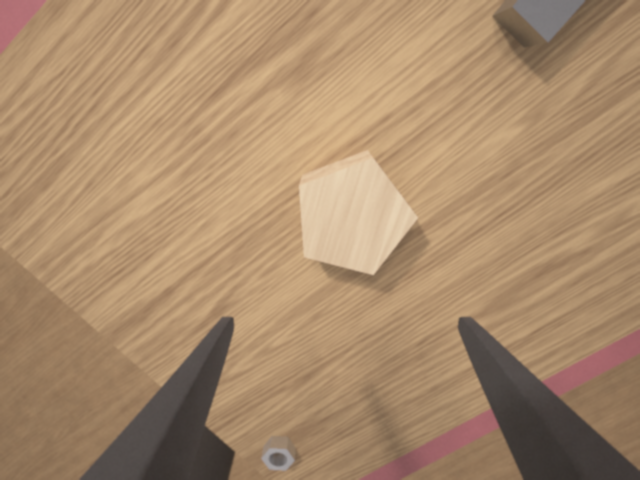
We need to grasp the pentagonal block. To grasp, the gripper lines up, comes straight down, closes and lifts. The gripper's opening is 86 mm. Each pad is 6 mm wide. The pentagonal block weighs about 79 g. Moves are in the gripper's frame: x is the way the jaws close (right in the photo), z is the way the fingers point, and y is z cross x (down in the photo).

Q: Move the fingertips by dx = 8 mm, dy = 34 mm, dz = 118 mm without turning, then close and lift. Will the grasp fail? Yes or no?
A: Yes

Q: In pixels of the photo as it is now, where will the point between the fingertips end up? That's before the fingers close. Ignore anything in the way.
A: [349, 270]

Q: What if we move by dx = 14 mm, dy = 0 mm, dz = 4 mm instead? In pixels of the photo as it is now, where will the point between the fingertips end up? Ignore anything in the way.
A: [381, 316]

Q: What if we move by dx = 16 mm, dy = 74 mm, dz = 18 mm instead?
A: [374, 430]
